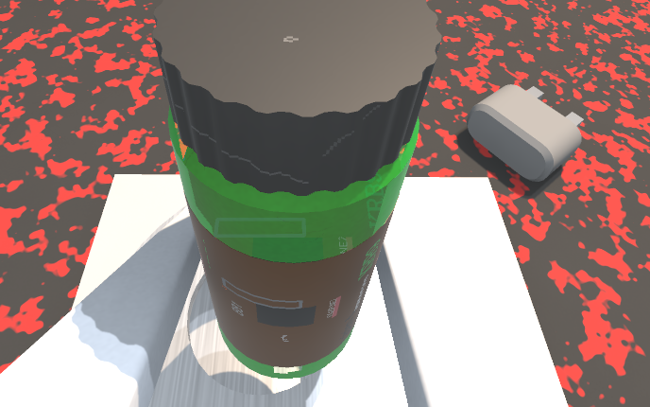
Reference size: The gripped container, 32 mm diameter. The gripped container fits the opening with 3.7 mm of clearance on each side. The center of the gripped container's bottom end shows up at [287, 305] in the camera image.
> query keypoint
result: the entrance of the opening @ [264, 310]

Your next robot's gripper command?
Move the gripped container 5.8 mm left and 4.9 mm away from the camera. Then guide it straight in.

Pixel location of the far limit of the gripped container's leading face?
[286, 250]

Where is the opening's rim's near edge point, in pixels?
[262, 394]

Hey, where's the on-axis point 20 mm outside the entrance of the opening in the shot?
[262, 276]

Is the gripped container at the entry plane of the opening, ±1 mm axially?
No

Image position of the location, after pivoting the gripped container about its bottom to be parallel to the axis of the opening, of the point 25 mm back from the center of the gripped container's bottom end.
[290, 254]

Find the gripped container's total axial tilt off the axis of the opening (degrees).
0°
